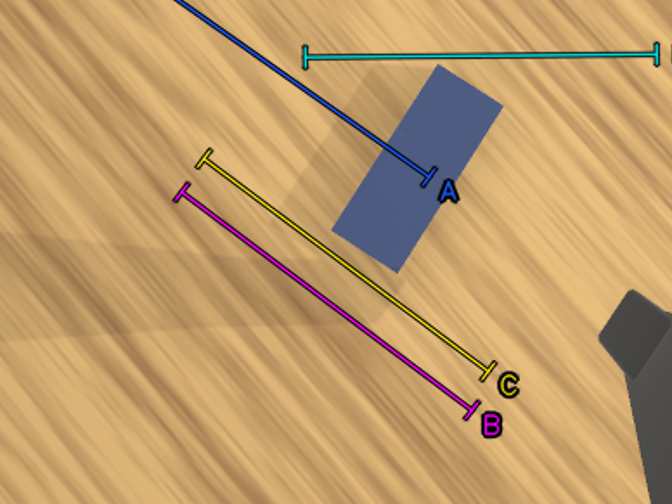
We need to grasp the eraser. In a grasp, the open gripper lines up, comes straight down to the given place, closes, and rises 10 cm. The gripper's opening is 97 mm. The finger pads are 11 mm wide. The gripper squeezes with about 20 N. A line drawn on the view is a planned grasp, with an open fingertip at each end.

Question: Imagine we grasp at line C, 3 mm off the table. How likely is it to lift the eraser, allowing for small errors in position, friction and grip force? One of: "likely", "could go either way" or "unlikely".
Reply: unlikely
